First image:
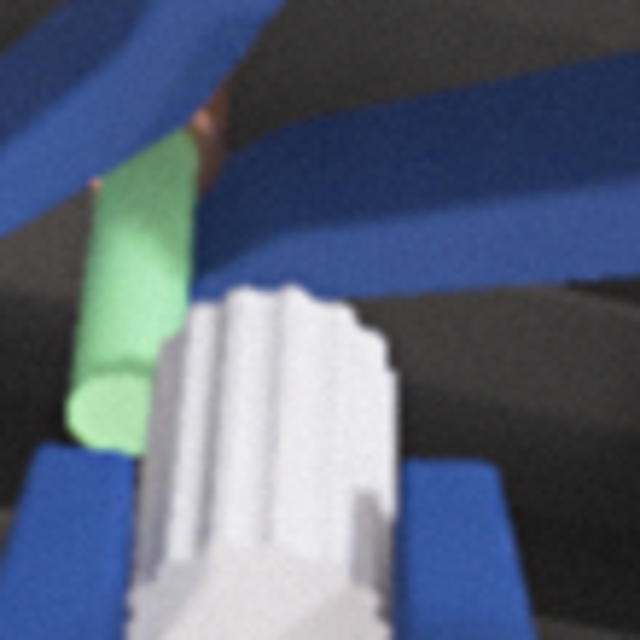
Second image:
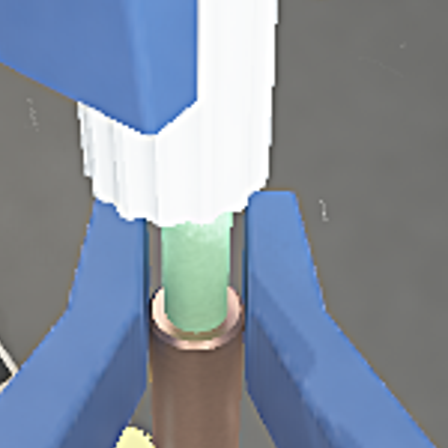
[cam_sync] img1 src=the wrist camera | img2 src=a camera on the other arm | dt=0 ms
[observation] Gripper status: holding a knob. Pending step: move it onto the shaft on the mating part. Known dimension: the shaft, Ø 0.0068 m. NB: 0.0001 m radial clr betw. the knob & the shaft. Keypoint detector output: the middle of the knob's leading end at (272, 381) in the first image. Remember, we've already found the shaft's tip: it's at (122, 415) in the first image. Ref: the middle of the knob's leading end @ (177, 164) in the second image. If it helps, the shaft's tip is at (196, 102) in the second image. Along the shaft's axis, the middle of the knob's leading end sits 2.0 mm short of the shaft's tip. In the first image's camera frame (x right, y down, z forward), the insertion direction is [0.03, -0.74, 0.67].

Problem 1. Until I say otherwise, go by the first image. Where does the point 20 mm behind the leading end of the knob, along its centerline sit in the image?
(256, 627)

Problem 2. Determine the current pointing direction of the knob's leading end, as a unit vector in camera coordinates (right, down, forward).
[0.04, -0.75, 0.66]

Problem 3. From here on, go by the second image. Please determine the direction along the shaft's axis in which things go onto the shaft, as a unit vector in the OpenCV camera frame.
[0.00, 0.69, 0.73]

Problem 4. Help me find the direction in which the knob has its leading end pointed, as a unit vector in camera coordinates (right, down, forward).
[0.01, 0.71, 0.71]

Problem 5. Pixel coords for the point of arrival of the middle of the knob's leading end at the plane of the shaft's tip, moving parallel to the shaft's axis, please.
(177, 183)

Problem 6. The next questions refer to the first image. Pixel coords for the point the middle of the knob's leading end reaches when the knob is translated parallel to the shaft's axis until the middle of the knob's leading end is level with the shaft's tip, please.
(272, 359)

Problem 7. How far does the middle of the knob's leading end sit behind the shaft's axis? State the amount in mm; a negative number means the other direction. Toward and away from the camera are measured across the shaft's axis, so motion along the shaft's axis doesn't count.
-6

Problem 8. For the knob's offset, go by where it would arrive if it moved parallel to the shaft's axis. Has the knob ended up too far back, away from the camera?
No

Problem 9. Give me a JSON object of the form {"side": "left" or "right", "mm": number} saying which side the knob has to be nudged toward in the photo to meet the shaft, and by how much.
{"side": "left", "mm": 9}

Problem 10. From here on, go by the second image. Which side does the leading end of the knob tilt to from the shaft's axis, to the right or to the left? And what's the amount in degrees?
0°
